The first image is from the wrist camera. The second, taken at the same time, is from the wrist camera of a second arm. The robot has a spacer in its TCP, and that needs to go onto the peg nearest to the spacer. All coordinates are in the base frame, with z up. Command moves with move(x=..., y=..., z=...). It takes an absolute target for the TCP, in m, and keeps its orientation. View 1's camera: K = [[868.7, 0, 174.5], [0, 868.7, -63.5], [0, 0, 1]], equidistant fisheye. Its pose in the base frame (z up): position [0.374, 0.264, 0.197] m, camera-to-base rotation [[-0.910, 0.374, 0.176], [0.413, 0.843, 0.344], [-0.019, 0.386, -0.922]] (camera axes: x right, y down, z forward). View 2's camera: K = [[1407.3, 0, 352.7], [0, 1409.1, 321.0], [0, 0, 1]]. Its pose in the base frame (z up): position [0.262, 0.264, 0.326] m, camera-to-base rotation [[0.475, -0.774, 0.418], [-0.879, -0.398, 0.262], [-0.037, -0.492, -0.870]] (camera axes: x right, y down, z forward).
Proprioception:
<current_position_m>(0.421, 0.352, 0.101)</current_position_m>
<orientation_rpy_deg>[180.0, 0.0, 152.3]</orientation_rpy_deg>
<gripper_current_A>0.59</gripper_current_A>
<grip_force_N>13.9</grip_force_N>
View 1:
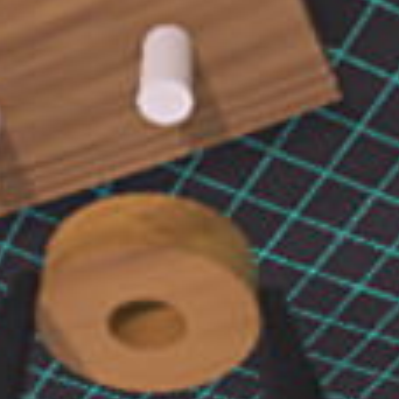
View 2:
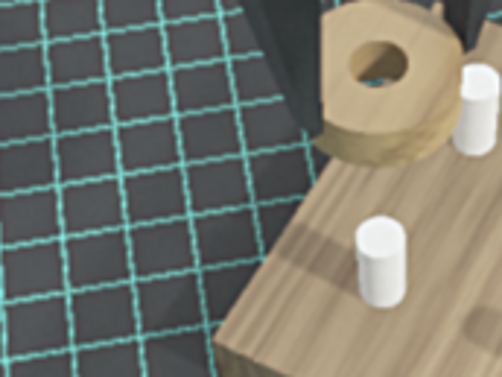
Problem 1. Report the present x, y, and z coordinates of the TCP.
(0.421, 0.352, 0.101)
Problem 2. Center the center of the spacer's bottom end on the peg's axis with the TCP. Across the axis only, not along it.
move(x=0.420, y=0.353, z=0.101)
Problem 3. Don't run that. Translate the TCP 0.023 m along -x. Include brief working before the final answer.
Now at (0.421, 0.352, 0.101)
Move by (-0.023, 0.000, 0.000)
x: 0.421 - 0.023 = 0.398
y: 0.352 + 0.000 = 0.352
z: 0.101 + 0.000 = 0.101
Final answer: move(x=0.398, y=0.352, z=0.101)
